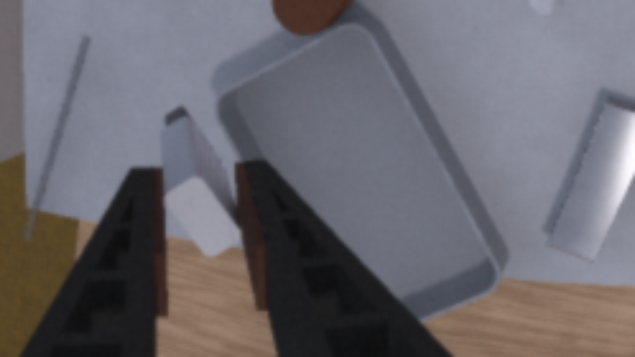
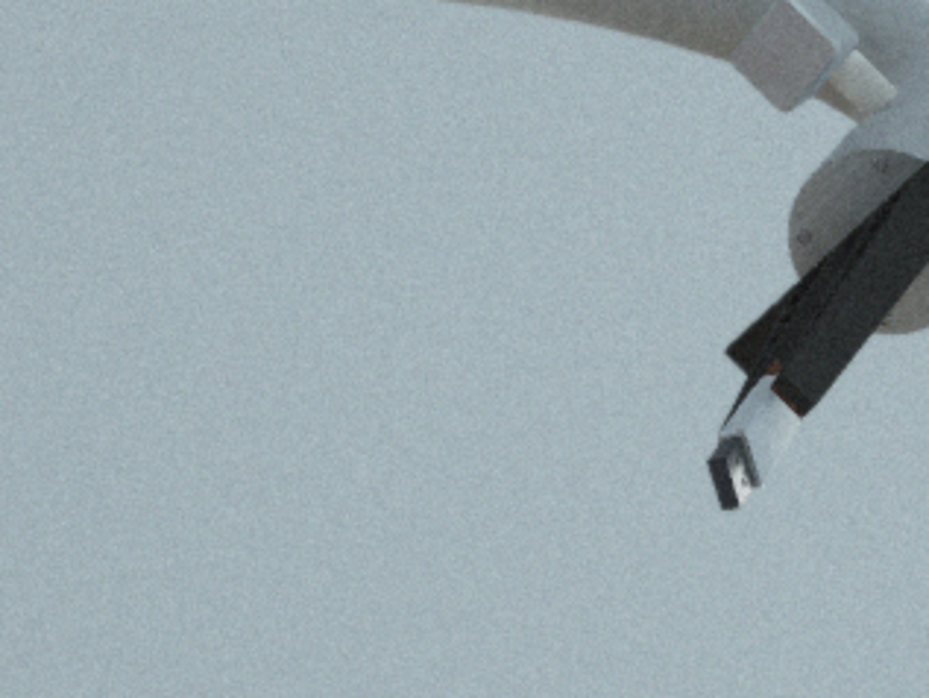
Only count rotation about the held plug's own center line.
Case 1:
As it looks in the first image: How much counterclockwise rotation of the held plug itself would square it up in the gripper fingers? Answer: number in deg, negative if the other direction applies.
-30
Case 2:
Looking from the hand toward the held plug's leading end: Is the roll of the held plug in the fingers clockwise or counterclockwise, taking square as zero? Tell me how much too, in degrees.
30° counterclockwise
